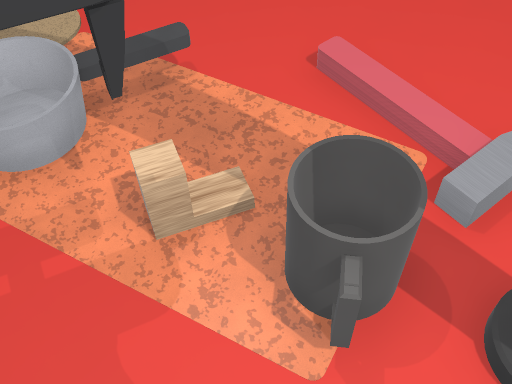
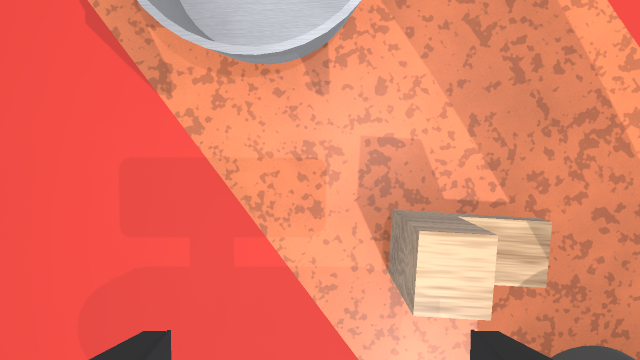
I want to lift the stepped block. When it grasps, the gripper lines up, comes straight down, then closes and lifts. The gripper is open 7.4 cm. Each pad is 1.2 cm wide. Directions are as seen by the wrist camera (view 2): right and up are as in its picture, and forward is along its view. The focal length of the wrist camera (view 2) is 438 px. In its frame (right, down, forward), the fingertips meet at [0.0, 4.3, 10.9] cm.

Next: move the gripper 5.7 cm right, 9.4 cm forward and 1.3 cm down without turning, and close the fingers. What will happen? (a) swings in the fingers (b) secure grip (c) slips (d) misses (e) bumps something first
b

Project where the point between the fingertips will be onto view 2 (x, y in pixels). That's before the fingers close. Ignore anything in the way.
[443, 299]

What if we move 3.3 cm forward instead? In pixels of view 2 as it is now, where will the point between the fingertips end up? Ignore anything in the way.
[320, 312]

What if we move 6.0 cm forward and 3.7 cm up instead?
[320, 195]

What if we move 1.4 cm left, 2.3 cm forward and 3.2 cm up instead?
[272, 215]
